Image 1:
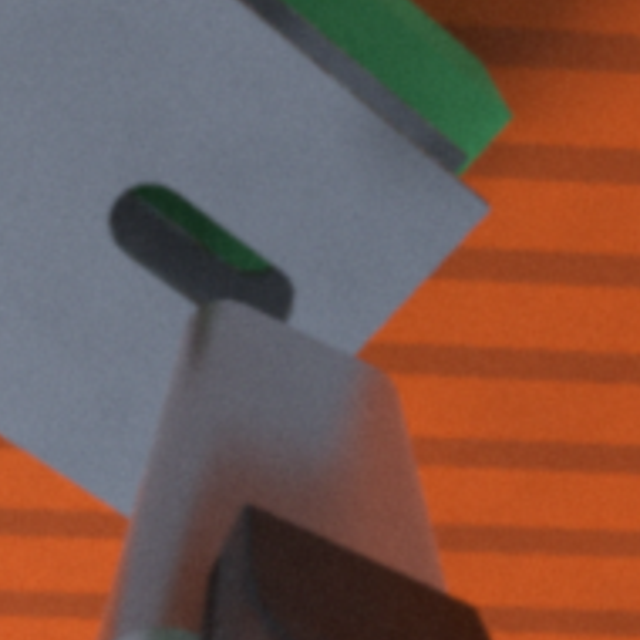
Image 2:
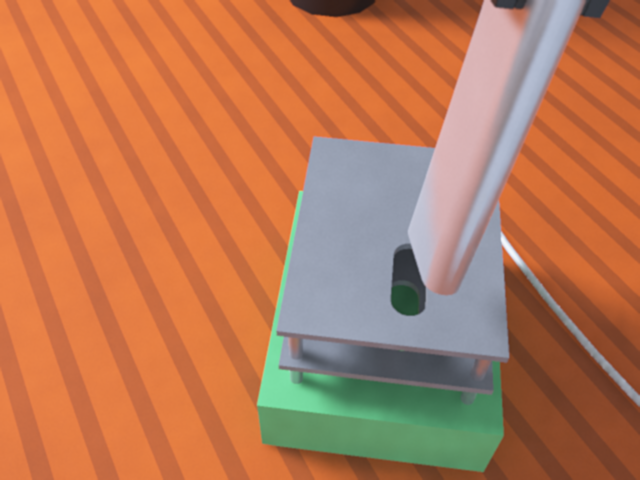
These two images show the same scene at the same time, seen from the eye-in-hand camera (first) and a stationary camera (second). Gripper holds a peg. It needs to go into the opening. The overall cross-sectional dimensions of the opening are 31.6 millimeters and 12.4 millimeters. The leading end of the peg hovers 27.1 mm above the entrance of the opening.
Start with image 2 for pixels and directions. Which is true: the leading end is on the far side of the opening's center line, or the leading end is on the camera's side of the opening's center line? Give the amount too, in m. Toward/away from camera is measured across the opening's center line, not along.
Camera's side, 0.0114 m
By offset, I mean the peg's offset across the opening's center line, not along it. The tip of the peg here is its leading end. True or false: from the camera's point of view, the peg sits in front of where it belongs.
True
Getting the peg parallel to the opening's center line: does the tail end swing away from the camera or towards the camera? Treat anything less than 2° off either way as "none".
Towards
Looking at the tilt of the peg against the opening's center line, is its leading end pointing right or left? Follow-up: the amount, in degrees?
Left, 6°
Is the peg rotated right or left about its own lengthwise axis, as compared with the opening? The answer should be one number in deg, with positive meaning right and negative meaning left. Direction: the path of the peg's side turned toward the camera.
13
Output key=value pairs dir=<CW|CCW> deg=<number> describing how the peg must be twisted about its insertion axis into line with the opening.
dir=CW deg=13
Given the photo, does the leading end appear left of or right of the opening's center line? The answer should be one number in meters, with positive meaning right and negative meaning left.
0.0059
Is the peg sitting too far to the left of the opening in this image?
No
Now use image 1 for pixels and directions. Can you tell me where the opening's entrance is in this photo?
[203, 262]
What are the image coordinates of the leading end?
[291, 372]
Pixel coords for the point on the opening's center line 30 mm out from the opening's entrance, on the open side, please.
[198, 352]
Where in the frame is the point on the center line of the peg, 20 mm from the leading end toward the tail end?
[291, 420]
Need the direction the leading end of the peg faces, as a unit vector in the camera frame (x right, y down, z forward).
[0.00, -0.30, 0.95]
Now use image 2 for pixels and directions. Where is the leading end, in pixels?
[432, 259]
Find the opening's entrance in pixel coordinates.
[409, 278]
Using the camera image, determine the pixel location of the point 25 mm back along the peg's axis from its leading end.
[456, 197]
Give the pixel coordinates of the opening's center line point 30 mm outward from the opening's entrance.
[421, 222]
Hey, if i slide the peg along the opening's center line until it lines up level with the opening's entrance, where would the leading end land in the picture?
[420, 308]
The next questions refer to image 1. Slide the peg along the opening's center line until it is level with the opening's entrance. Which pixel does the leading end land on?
[285, 289]
